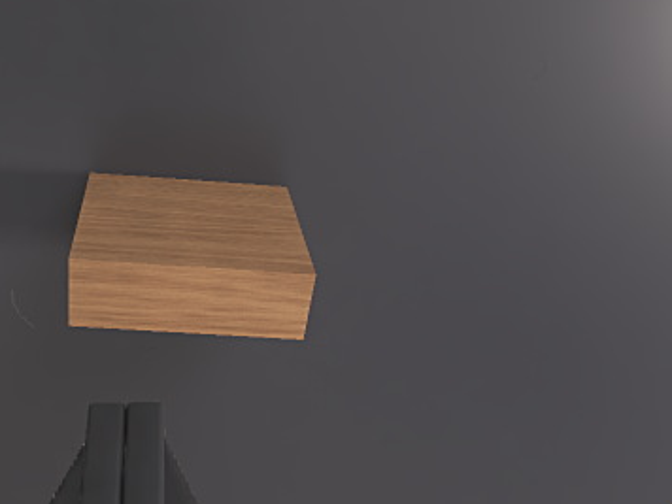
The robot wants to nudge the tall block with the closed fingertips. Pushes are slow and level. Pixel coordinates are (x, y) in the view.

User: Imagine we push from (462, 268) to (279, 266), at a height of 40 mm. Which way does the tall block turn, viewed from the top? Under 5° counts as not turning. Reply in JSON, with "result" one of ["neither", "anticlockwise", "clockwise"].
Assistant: {"result": "neither"}
